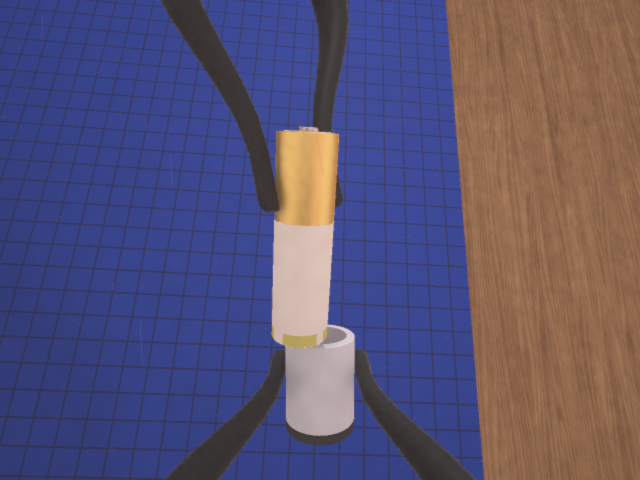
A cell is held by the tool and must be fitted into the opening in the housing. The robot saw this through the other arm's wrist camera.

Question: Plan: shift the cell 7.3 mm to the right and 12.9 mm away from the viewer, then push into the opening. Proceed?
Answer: No. Swing the cell's back end 3 degrees to the left and 9 degrees away from the viewer, pivoting on its tip. Then make that move, and guide it straight in.
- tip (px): [299, 334]
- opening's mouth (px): [320, 334]
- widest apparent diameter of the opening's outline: 53 px
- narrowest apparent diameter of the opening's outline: 18 px
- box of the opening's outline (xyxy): [293, 326, 346, 344]
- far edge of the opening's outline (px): [319, 326]
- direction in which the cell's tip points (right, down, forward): [-0.05, 0.97, 0.25]
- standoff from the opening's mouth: 4.5 mm
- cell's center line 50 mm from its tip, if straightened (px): [298, 183]
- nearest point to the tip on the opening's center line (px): [320, 322]
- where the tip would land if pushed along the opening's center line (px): [299, 347]
